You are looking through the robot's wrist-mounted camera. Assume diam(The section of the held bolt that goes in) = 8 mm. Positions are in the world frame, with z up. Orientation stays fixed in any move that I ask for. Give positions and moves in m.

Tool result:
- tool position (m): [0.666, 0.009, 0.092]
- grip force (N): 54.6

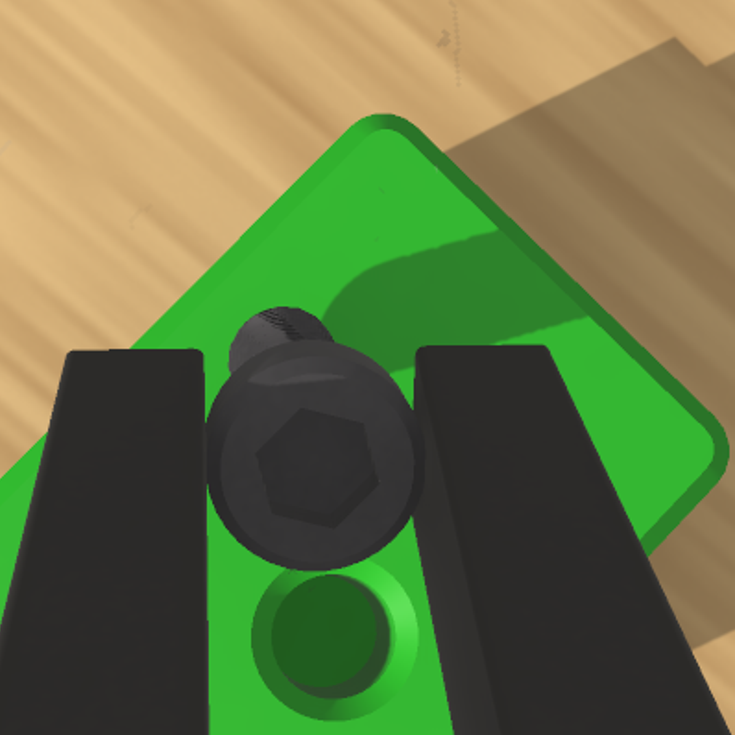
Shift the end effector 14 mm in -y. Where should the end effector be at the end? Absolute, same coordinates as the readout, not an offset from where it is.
[0.666, -0.005, 0.092]

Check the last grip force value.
54.6 N
